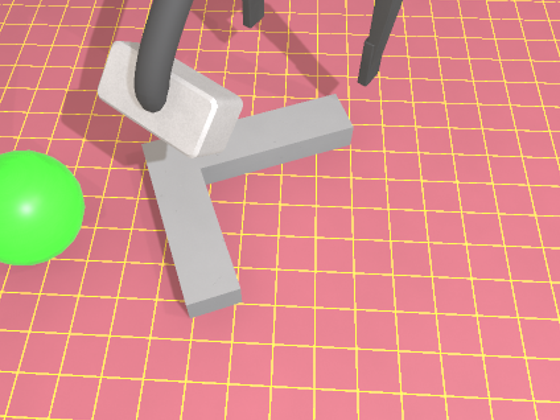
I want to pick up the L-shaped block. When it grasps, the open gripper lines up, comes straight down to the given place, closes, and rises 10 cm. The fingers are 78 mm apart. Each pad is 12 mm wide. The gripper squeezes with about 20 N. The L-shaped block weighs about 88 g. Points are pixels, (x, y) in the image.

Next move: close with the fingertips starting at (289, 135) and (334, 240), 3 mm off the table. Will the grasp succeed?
No
